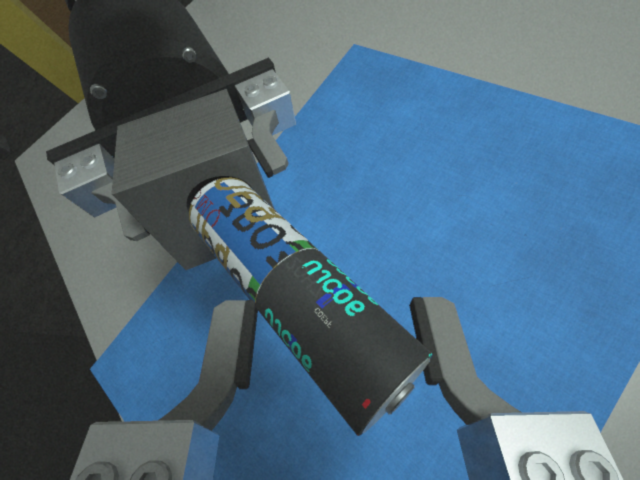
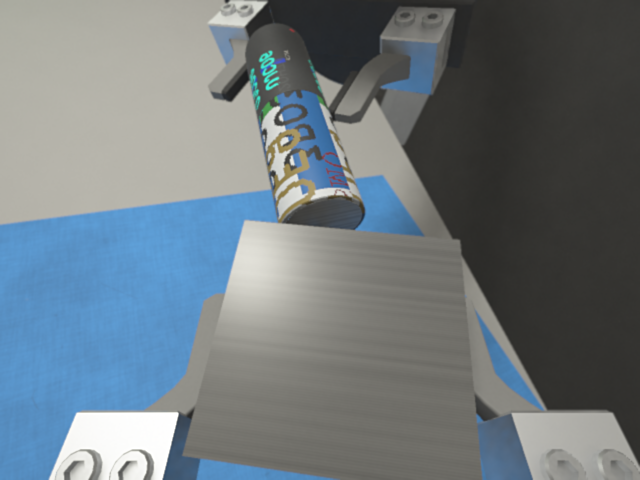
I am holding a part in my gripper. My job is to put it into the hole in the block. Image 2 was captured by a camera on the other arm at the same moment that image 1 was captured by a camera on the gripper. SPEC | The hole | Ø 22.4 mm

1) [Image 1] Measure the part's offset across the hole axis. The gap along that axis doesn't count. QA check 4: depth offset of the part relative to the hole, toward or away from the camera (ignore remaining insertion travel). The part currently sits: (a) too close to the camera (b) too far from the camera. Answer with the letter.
a

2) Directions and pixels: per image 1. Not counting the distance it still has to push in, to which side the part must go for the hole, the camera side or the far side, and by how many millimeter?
To the far side, 5.0 mm.

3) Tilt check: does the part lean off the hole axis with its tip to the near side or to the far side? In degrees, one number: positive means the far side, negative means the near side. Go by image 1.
3

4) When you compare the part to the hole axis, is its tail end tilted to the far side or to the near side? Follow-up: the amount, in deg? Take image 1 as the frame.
Near side, 3°
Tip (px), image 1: (222, 208)
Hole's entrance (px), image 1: (222, 203)
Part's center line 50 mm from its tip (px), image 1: (329, 322)
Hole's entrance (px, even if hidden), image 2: (322, 262)
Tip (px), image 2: (323, 224)
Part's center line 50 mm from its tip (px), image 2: (286, 92)
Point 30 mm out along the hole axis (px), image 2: (335, 165)
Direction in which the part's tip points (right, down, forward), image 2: [0.23, 0.85, -0.48]
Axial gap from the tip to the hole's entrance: 7.6 mm
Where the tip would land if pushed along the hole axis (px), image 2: (319, 253)
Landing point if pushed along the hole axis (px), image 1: (218, 192)

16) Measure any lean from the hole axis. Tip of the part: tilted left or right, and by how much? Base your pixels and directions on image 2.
Right by 20°

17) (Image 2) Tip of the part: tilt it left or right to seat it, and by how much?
Left by 20°
